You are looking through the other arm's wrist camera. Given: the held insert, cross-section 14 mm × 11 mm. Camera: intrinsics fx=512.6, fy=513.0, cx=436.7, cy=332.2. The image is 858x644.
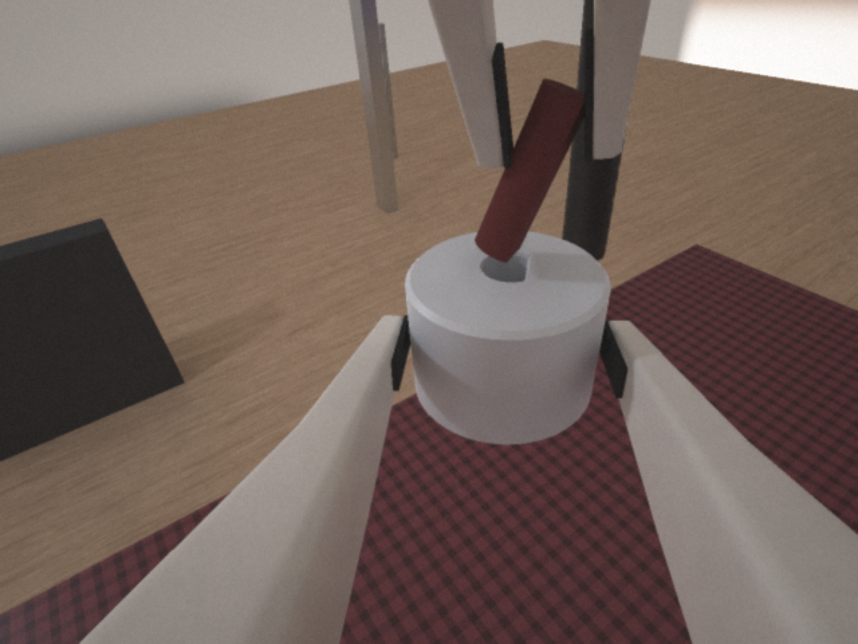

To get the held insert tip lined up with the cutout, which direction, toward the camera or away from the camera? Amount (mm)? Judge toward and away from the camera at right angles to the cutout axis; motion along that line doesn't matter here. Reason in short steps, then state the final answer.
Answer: Leading end at [499, 248], cutout at [510, 266]
Gap along the axis ≈ 4.3 mm
Pushed straight in, it lands at [499, 263]
Its miss has a component of 3.1 px away from the camera
Scale that way ≈ 1.91 px/mm
Offset = 3.1 / 1.91 = 1.6 mm
So: 1.6 mm toward
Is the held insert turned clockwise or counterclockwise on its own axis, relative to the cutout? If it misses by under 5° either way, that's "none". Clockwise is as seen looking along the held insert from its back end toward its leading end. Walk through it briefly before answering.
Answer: Across its leading end, its midline runs from [481, 238] to [518, 258]
Matched to the cutout, that would run from [480, 240] to [519, 256]
So it's rolled about 14° clockwise
So: Clockwise
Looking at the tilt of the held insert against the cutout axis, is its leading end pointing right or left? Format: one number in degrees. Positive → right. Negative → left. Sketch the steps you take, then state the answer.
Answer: Leading end at [499, 248]
30 mm back along its center line: [551, 136]
If it were straight, that would be at [503, 129]
The difference has a component of 49.3 px right
At about 4.49 px/mm, that's 49.3 / 4.49 = 11.0 mm
Its back end leans asin(11.0 / 30) = 22° that way, so its leading end points left
So: -22
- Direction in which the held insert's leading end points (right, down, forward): [-0.32, 0.75, 0.58]
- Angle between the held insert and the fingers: 32°
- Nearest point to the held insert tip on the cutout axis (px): [511, 251]
